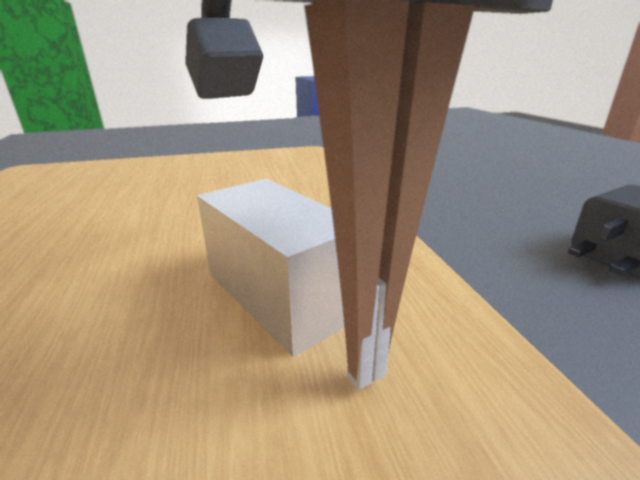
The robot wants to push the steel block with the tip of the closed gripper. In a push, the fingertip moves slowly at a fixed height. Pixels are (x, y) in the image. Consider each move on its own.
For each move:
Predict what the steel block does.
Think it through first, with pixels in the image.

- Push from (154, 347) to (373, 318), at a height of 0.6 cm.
Center of mass: (277, 254)
Looking along the push, its line passes 3.5 cm right of the center of mass.
Pushing on the right turns it counterclockwise.
Answer: It slides, and turns counterclockwise by about 40° (seen from above).

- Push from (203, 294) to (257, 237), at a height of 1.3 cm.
Center of mass: (277, 254)
Looking along the push, its line passes 2.8 cm left of the center of mass.
Pushing on the left turns it clockwise.
Answer: It slides, and turns clockwise by about 40° (seen from above).

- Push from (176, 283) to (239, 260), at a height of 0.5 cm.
Center of mass: (277, 254)
Looking along the push, its line passes 3.7 cm left of the center of mass.
Pushing on the left turns it clockwise.
Answer: It slides, and turns clockwise by about 25° (seen from above).

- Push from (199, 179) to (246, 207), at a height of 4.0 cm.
Center of mass: (277, 254)
The line of the push goes through the center of mass.
That leaves almost no lever to turn it.
Answer: It slides along with almost no turn.
